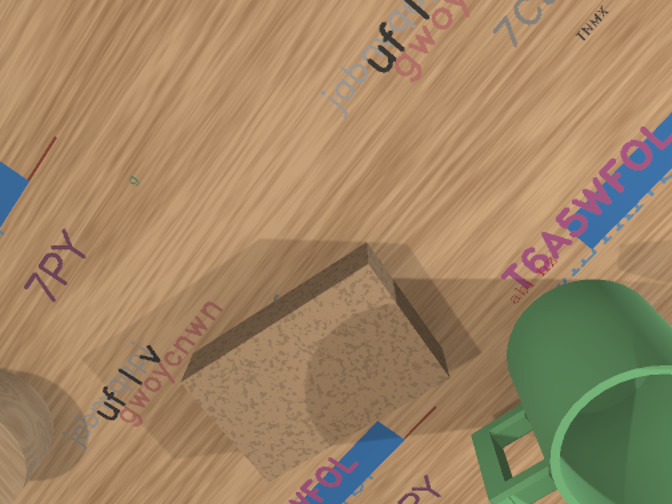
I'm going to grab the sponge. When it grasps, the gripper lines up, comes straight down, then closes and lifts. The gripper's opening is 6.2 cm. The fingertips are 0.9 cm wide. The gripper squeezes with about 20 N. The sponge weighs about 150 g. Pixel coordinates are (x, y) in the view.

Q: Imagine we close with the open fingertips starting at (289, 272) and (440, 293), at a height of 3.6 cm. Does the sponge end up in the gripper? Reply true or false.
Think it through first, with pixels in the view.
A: Way in: clear.
Between the pads: nothing. They close 0.8 cm short of it.
Answer: false
